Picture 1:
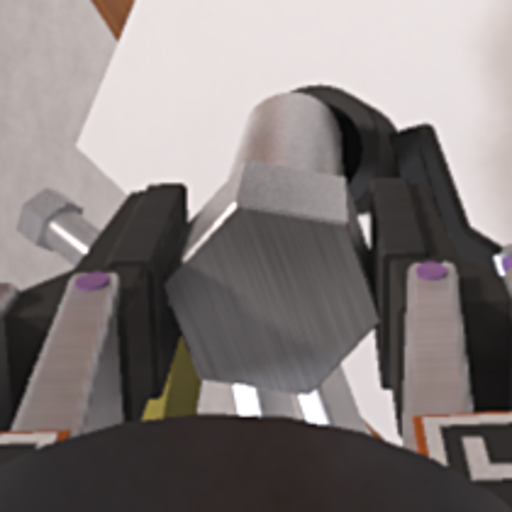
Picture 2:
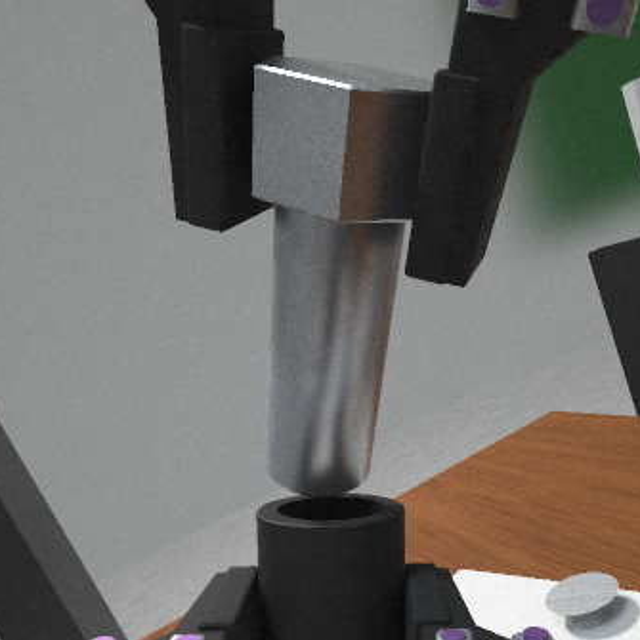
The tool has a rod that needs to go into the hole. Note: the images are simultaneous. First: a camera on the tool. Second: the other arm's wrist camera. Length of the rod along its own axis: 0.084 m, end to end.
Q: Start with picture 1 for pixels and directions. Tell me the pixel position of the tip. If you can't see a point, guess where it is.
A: [291, 137]
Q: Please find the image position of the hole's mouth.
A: [315, 150]
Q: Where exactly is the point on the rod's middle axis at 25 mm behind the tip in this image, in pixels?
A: [287, 172]
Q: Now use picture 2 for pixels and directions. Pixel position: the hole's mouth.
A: [331, 507]
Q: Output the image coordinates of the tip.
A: [317, 470]
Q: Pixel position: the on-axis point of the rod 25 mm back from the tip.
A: [325, 378]
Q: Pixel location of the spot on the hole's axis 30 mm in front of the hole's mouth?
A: [328, 379]
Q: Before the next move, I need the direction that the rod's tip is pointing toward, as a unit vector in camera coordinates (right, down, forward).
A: [-0.14, 0.81, 0.57]
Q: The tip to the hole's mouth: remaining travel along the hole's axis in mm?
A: 8.3 mm
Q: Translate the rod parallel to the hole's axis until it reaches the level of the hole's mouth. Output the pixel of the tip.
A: [317, 504]
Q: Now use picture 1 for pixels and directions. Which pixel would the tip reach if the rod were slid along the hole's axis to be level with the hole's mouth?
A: [300, 140]
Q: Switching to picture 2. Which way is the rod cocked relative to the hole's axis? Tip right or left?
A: Left
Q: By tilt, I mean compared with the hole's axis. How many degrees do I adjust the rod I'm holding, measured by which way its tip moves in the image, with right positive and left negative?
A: 6°
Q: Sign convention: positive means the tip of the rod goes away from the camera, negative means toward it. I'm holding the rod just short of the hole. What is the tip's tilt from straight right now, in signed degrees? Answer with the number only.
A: 27
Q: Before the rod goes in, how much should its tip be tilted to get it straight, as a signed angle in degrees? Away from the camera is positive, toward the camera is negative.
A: -27°
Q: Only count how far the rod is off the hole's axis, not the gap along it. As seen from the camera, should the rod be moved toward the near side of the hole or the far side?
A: near
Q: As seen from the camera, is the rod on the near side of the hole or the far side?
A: far
